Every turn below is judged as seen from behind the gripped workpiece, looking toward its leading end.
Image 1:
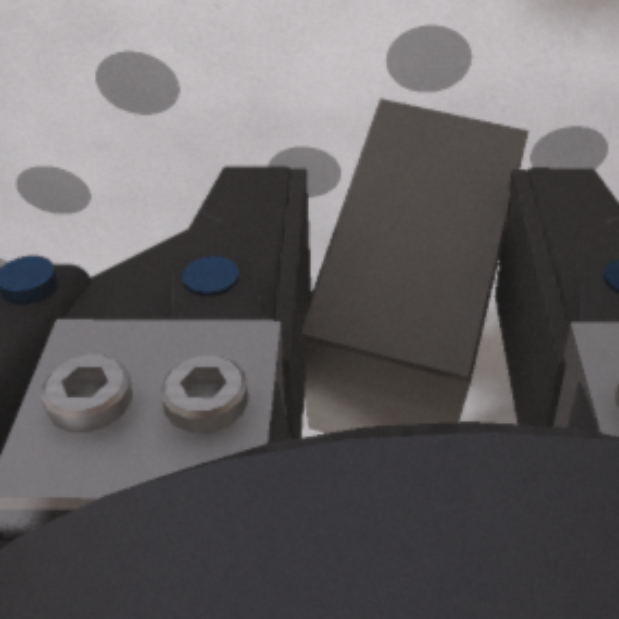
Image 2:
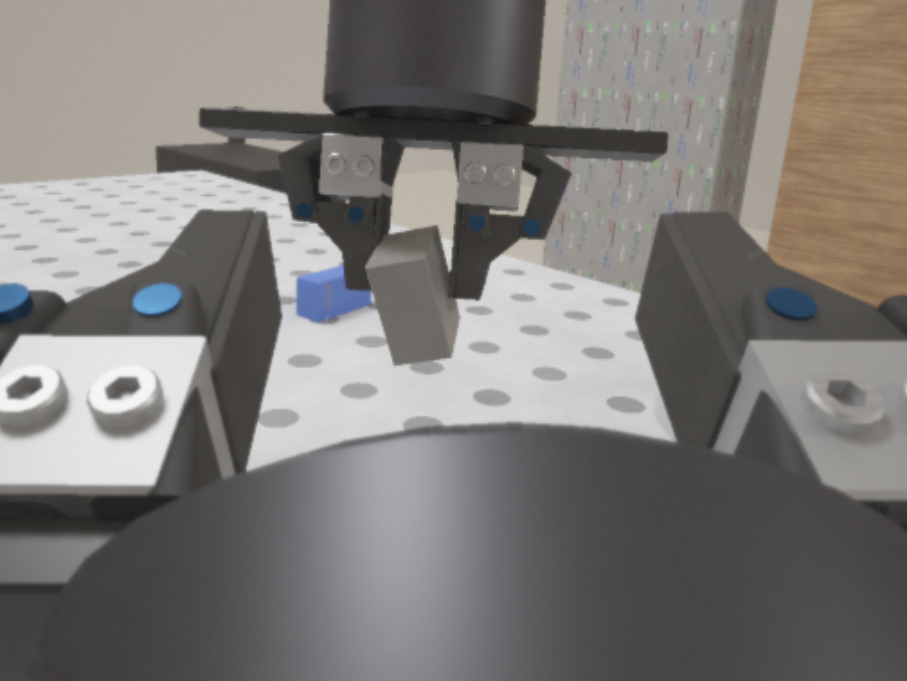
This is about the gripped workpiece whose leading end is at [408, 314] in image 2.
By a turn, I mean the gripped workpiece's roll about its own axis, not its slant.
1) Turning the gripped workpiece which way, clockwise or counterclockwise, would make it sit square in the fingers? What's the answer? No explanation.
Counterclockwise

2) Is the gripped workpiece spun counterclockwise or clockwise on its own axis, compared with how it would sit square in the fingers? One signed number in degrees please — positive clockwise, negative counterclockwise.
15.5

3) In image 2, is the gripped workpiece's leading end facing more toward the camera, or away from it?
Toward
